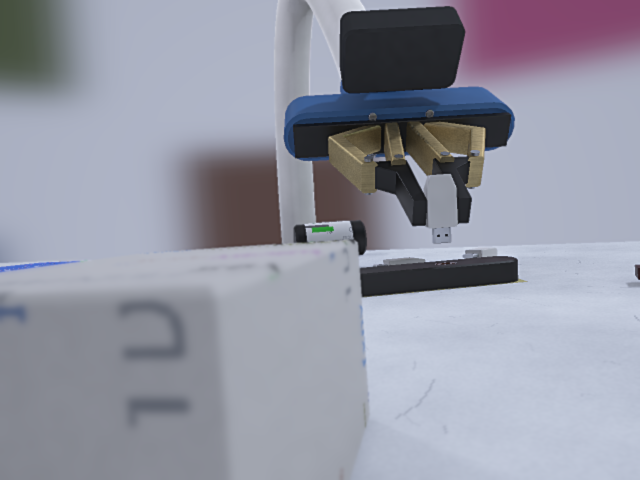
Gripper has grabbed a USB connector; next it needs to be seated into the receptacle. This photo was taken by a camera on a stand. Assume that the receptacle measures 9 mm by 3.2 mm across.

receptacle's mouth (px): [445, 263]
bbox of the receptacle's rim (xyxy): [435, 262, 455, 264]
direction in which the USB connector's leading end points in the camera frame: [0.07, 0.99, 0.10]
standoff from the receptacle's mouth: 9.1 mm
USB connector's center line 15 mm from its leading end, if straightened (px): [441, 208]
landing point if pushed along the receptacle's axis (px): [442, 263]

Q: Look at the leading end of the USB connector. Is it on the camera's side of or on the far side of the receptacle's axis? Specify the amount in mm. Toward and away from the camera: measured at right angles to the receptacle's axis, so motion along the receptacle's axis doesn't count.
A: Can't tell exactly from this view: somewhere between 7.0 mm to the camera's side and 4.0 mm to the far side. A closer look or another angle would help.

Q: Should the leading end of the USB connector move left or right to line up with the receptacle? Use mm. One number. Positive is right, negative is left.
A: 1.3

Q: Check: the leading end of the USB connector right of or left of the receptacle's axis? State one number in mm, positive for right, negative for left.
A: -1.3
